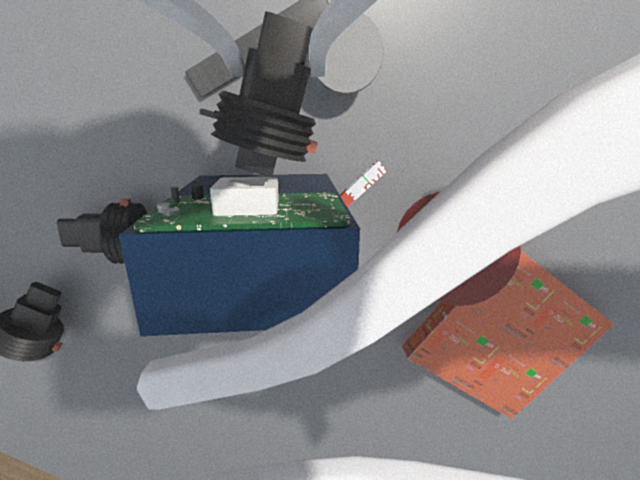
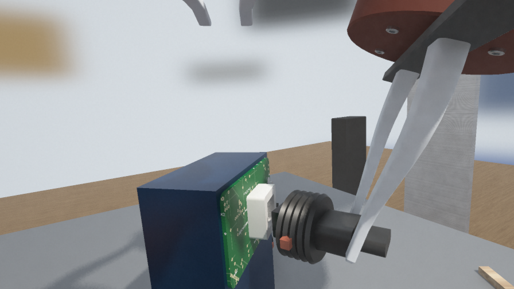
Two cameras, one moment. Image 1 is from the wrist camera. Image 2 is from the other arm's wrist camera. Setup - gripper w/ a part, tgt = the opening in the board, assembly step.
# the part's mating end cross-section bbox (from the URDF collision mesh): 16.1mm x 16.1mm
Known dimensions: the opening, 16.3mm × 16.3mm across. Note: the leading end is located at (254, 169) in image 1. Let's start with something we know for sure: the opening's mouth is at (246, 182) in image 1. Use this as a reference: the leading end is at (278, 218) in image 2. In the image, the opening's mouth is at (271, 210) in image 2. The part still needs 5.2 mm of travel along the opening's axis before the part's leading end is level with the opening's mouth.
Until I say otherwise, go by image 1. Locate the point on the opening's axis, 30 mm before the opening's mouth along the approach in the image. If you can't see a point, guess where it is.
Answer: (241, 109)

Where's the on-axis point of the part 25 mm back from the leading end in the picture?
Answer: (268, 111)

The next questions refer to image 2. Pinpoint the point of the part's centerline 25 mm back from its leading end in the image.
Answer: (318, 227)

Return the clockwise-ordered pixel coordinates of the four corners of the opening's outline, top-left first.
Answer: (273, 193), (275, 217), (268, 228), (267, 203)

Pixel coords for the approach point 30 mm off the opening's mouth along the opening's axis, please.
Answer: (320, 213)

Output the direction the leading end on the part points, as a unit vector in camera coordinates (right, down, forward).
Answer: [-0.83, -0.04, 0.56]

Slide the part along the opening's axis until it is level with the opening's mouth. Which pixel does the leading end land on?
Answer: (270, 217)

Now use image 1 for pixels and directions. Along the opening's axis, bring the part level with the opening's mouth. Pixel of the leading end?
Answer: (255, 181)

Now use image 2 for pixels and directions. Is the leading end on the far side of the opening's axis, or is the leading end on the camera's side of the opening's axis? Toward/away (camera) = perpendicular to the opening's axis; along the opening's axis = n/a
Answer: camera's side

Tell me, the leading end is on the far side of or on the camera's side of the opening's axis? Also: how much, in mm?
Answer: 2.0 mm to the camera's side

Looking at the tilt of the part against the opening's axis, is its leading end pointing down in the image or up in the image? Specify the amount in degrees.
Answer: 7° up

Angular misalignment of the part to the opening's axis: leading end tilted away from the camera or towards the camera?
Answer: away

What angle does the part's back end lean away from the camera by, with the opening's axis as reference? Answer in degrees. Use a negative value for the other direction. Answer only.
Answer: -15

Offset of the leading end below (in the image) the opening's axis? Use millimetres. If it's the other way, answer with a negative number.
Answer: 4.5

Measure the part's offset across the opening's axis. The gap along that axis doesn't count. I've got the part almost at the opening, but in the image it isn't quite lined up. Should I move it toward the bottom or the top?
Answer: top

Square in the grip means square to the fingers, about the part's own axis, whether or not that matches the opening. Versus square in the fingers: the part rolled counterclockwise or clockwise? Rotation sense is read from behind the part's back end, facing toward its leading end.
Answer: counterclockwise

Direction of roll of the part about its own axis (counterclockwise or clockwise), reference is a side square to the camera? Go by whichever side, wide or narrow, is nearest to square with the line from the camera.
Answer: counterclockwise
